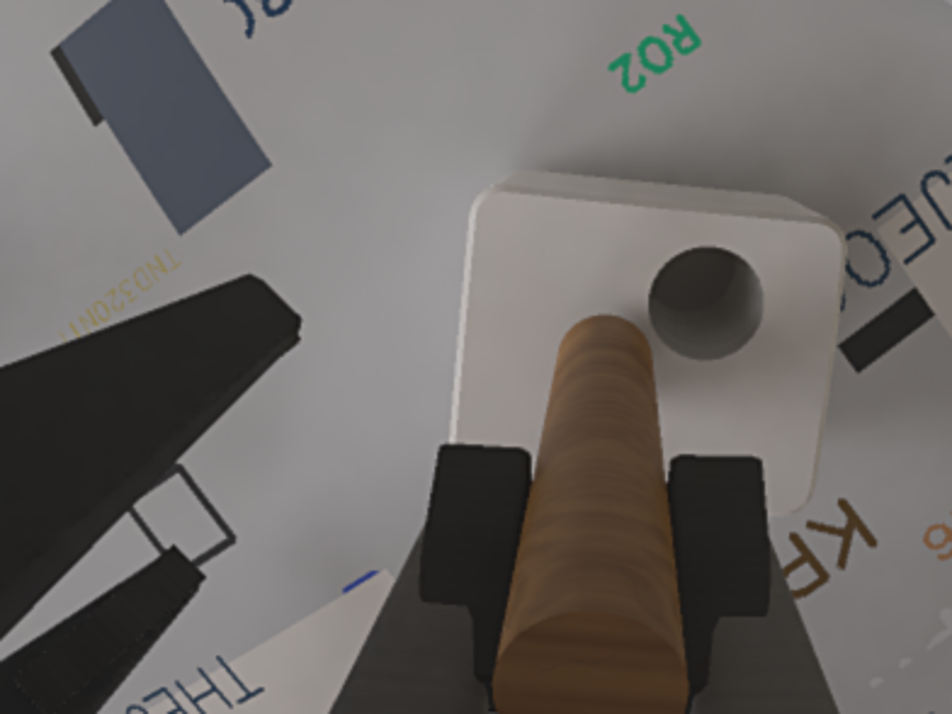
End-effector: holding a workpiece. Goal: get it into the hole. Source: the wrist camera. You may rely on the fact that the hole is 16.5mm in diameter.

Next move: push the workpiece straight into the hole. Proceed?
No. Tilt the workpiece's tail end 3° up in the image, pivoting on its tip. Shift the workpiece 14 mm right and 8 mm up in the image. Then slide it straight in.

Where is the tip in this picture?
(604, 360)

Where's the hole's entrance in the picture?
(706, 303)

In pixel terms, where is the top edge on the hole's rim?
(706, 246)

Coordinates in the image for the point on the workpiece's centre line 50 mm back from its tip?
(598, 501)

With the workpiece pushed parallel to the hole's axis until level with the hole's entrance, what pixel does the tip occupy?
(604, 357)

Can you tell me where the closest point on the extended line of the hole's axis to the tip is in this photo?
(707, 306)

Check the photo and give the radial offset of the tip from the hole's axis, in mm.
16 mm
